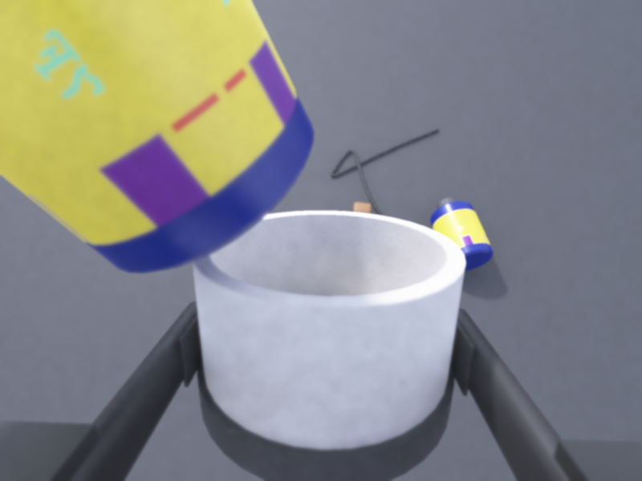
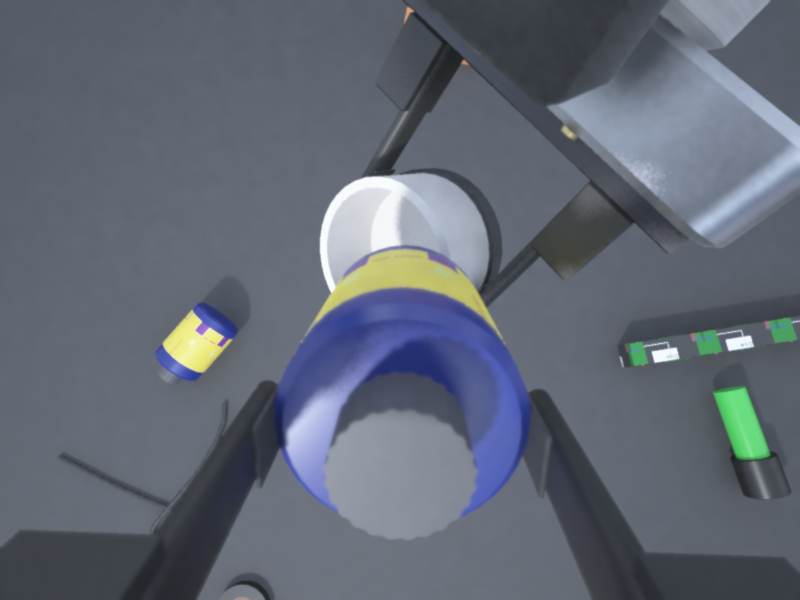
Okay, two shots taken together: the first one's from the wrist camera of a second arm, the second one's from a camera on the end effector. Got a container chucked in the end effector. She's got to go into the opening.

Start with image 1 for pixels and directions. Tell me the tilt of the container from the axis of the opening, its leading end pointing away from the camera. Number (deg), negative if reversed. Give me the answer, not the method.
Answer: +21
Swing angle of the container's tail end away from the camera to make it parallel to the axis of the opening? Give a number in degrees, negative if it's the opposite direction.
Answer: +21
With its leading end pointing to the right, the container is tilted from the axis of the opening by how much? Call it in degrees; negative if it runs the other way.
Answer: +28
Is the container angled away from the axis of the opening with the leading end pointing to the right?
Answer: yes
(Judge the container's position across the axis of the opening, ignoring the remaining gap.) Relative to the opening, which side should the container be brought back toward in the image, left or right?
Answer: Right
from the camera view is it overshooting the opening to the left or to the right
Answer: to the left
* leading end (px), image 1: (214, 188)
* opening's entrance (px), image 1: (328, 243)
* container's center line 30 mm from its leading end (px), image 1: (90, 30)
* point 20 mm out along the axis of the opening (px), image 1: (330, 144)
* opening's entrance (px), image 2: (379, 261)
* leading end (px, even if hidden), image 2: (404, 318)
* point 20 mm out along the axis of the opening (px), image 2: (337, 274)
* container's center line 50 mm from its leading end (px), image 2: (402, 402)
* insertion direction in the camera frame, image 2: [0.58, -0.26, 0.77]
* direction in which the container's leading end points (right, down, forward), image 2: [0.02, -0.28, 0.96]
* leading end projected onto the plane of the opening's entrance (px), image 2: (426, 307)
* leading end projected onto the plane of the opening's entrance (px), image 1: (219, 244)
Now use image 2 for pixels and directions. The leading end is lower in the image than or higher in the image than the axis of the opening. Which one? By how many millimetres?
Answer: lower, 19.5 mm
